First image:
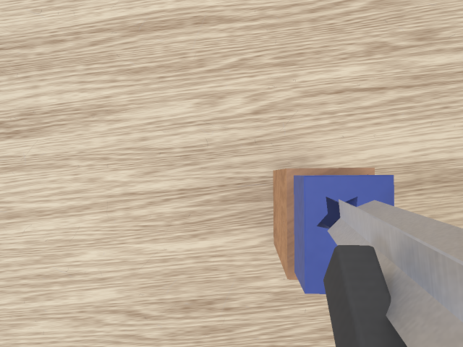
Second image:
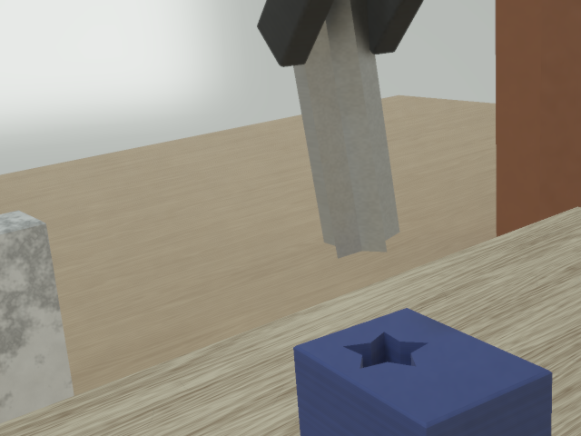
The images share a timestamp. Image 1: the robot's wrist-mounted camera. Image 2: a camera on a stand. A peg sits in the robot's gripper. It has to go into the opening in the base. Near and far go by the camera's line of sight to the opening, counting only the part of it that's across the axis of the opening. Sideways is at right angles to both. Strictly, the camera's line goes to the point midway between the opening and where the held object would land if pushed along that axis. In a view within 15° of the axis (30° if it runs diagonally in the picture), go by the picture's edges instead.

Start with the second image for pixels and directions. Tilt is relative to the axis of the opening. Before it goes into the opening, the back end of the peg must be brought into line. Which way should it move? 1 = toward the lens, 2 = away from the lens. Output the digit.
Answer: 2
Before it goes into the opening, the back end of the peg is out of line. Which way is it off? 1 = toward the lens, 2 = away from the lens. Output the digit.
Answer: 1
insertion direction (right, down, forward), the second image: [0.07, 0.96, 0.28]
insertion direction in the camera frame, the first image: [0.05, 0.00, 1.00]
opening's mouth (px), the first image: (341, 217)
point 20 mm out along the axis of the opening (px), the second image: (383, 284)
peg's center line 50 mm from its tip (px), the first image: (405, 259)
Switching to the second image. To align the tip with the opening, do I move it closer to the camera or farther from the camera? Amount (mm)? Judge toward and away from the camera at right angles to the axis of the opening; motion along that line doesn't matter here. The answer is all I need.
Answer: farther, 0.6 mm
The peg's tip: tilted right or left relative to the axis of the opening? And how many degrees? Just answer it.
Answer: right, 5°
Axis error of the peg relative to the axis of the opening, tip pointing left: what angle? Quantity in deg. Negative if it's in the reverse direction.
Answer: -5
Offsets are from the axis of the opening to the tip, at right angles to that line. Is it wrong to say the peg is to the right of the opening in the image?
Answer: Yes
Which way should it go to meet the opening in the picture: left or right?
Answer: Right
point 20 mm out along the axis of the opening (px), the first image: (356, 224)
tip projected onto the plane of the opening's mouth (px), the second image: (367, 352)
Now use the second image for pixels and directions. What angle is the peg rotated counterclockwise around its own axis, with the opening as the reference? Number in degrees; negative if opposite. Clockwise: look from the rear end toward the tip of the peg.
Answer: -1
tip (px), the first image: (356, 223)
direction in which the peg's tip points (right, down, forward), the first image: [0.17, -0.01, 0.98]
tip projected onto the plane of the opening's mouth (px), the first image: (332, 212)
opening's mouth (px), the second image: (386, 350)
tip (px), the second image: (361, 242)
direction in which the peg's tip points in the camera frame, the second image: [0.17, 0.92, 0.34]
